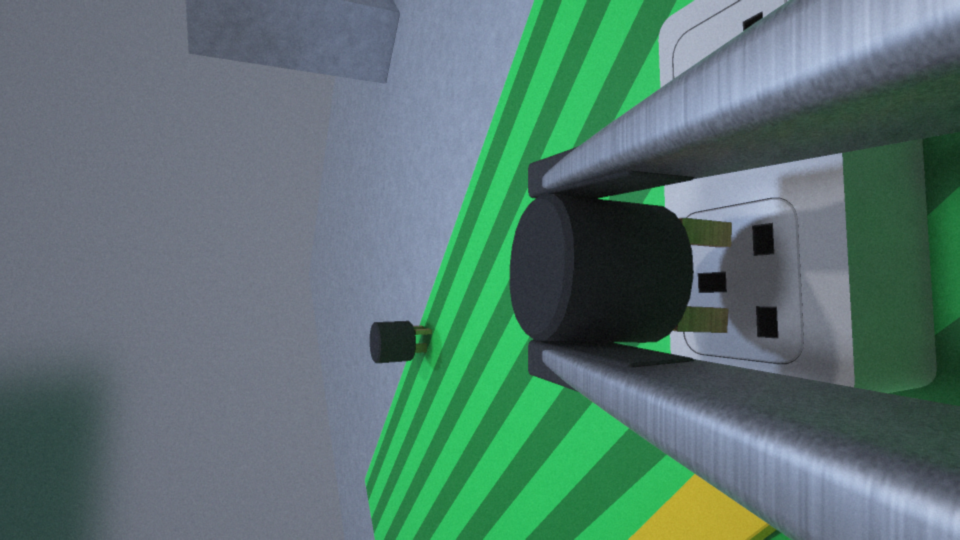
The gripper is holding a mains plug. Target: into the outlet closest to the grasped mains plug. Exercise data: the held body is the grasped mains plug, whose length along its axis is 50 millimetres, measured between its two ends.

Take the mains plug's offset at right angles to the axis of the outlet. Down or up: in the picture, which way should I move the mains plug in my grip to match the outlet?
down

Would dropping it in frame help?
Yes

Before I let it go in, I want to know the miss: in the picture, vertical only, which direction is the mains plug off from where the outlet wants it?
Up

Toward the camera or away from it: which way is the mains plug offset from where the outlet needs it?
Away

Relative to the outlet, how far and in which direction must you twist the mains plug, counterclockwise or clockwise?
Twist it 3° counterclockwise.

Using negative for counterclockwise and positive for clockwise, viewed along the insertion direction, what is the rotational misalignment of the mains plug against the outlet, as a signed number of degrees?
+3°

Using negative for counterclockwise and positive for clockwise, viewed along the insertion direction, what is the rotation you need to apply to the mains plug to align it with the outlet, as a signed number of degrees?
-3°

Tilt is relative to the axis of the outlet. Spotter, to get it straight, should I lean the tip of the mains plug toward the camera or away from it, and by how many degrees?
Away from the camera, 8°

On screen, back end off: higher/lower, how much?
Higher, 4°

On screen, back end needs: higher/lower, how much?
Lower, 4°
